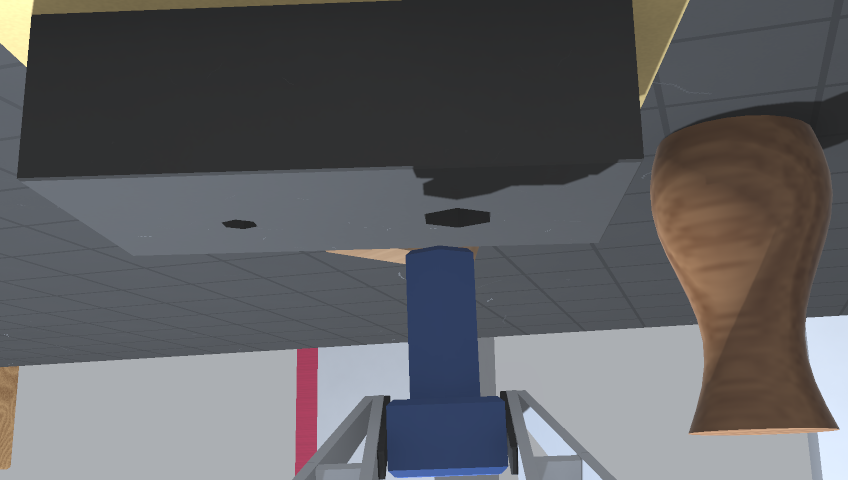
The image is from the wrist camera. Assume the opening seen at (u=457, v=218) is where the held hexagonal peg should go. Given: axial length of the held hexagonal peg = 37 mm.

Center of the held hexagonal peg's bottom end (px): [439, 253]
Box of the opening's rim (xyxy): [424, 208, 490, 227]
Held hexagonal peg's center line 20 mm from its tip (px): [444, 371]
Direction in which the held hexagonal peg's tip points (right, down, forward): [-0.04, -0.97, 0.24]
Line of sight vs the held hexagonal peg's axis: 77°
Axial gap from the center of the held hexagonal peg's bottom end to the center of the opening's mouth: 10 mm
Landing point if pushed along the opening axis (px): [438, 196]
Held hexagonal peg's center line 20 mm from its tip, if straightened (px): [441, 371]

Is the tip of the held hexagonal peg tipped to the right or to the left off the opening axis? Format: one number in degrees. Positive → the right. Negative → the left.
-1

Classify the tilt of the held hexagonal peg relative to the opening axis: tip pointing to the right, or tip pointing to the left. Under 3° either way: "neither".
neither

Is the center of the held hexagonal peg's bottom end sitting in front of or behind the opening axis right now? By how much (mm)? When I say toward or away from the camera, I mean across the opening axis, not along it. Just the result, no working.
In front, 14 mm

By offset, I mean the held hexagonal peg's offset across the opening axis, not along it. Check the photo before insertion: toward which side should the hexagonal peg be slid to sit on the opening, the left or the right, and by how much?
The right, 3 mm

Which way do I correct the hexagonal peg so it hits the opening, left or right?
right
